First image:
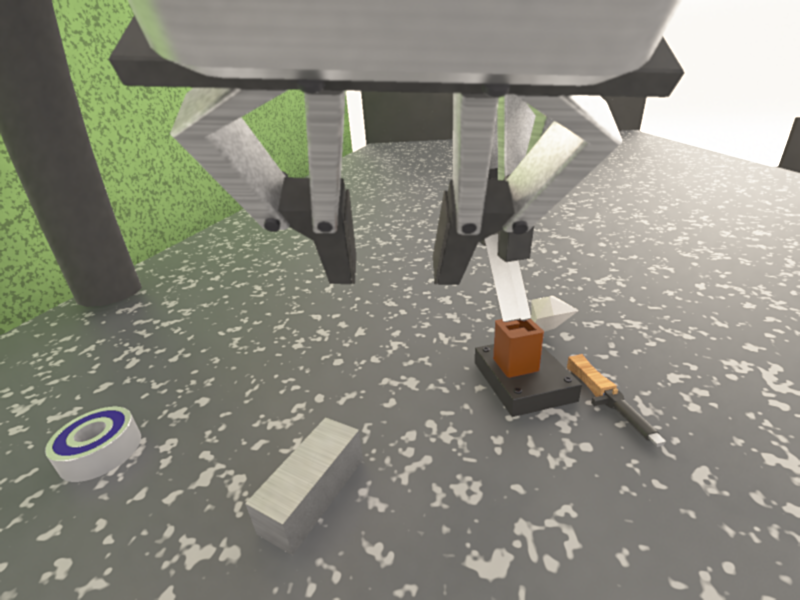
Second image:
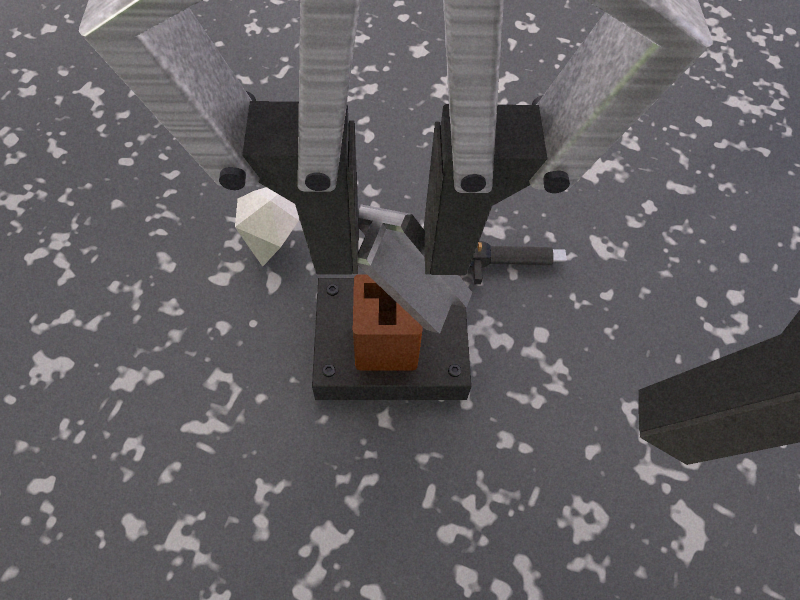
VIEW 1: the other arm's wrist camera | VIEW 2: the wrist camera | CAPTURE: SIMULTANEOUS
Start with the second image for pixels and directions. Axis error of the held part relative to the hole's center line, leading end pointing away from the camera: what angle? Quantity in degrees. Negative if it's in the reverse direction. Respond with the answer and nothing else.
8

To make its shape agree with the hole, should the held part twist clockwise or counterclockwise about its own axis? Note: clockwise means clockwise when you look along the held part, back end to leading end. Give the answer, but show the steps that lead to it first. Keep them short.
Across its leading end, its midline runs from (435, 329) to (450, 291)
Matched to the hole, that would run from (444, 330) to (441, 291)
So it's rolled about 25° clockwise
Answer: Counterclockwise

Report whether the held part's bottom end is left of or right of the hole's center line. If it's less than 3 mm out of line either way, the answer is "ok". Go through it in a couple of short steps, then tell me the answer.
Leading end at (442, 310), hole at (387, 303)
Gap along the axis ≈ 14.9 mm
Pushed straight in, it lands at (438, 333)
Its miss has a component of 53.7 px right
Scale that way ≈ 3.25 px/mm
Offset = 53.7 / 3.25 = 16.5 mm
Answer: Right

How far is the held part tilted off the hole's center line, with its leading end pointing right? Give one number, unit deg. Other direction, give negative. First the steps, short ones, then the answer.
Leading end at (442, 310)
30 mm back along its center line: (402, 266)
If it were straight, that would be at (453, 252)
The difference has a component of 49.6 px left
At about 4.09 px/mm, that's 49.6 / 4.09 = 12.1 mm
Its back end leans asin(12.1 / 30) = 24° that way, so its leading end points right
Answer: 24

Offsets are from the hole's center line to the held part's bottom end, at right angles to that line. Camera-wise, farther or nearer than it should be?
Nearer
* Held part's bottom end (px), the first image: (517, 319)
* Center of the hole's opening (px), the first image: (518, 325)
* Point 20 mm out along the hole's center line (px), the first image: (521, 295)
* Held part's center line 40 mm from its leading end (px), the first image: (500, 246)
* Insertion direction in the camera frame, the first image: [0.07, 0.89, 0.46]
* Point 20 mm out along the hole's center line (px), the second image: (388, 269)
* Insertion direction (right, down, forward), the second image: [-0.03, 0.49, 0.87]
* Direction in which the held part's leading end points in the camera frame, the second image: [0.39, 0.37, 0.84]
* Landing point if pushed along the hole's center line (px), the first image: (515, 342)
